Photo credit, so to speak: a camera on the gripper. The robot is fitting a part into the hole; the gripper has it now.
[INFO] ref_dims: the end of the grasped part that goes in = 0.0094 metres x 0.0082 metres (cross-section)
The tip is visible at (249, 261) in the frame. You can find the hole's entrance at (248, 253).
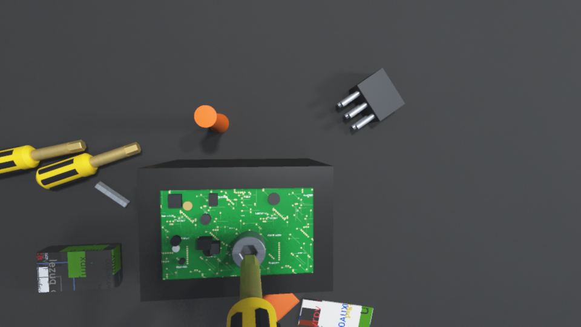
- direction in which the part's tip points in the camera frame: [-0.14, -0.20, 0.97]
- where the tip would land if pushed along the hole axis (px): (250, 249)
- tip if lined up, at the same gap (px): (247, 266)
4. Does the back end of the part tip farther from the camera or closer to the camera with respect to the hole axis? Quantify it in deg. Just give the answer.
8 degrees farther
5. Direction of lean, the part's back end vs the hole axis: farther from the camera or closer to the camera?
farther
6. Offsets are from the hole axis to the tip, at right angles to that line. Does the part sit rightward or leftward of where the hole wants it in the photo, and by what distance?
Rightward, 0.9 mm
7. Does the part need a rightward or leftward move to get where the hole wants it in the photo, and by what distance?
Leftward, 0.9 mm
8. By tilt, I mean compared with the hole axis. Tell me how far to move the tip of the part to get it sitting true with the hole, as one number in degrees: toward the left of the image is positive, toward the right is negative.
-3°
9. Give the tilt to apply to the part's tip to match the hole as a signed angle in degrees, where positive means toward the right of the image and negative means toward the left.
+3°
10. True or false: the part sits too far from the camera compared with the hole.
False
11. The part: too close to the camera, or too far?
Too close
